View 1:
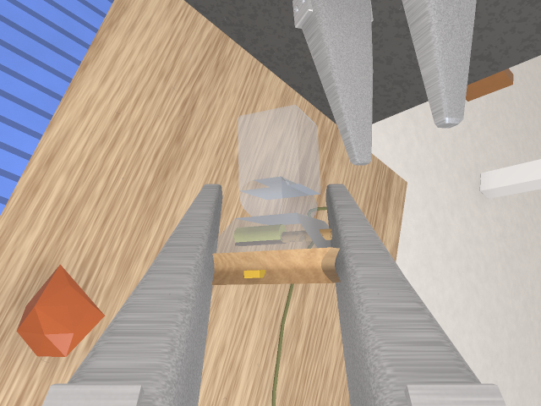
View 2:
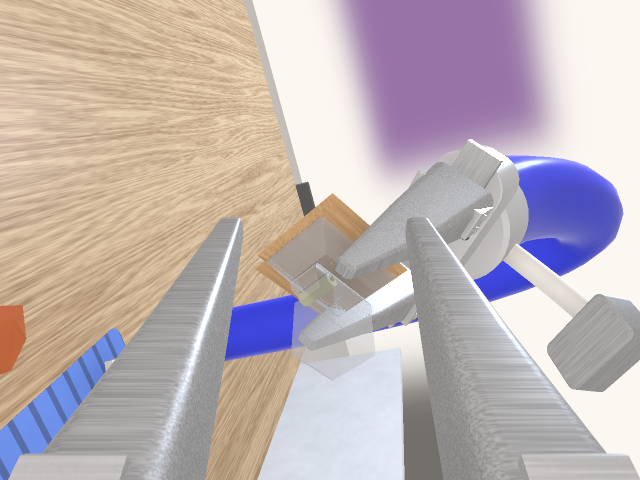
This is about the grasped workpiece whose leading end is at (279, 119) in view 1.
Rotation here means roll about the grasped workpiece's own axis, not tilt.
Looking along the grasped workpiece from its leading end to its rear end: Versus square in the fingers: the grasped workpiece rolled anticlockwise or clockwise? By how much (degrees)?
clockwise, 24 degrees

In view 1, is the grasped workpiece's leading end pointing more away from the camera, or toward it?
away
